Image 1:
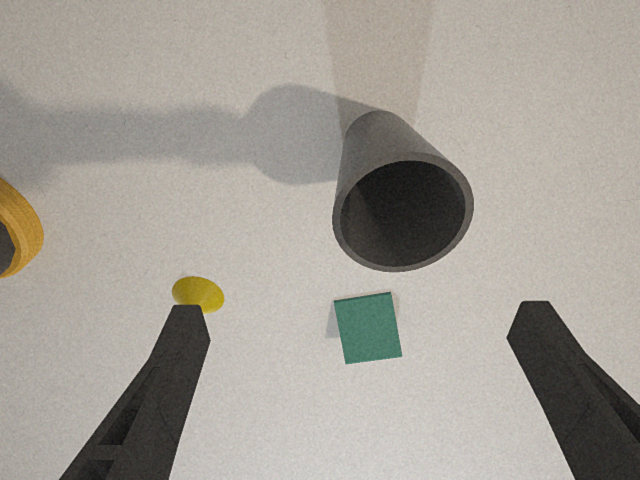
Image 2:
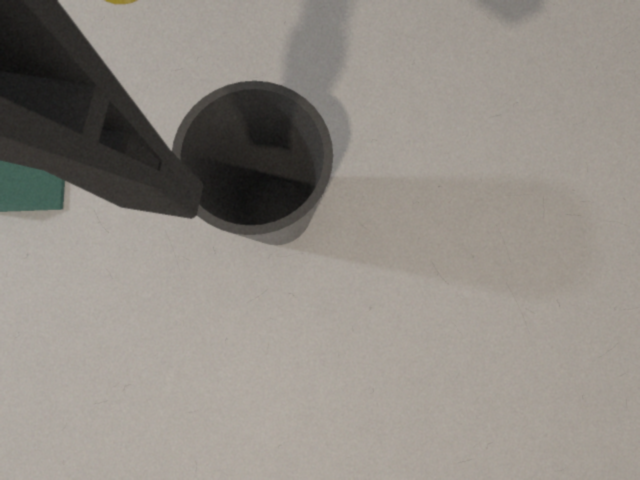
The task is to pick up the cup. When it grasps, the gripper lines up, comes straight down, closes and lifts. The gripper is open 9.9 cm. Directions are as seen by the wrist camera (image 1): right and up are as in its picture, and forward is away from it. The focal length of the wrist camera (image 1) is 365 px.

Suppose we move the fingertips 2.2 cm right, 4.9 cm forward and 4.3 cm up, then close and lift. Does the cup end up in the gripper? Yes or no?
Yes

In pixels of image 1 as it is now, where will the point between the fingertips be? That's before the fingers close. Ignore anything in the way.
(395, 204)

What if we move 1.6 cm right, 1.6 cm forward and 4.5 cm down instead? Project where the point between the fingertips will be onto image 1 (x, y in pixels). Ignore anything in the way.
(397, 433)

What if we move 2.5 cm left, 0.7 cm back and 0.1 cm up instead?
(278, 322)

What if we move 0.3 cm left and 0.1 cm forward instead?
(347, 321)

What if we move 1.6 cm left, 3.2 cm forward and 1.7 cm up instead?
(311, 264)

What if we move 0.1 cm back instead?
(358, 322)

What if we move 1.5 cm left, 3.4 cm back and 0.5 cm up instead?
(307, 333)
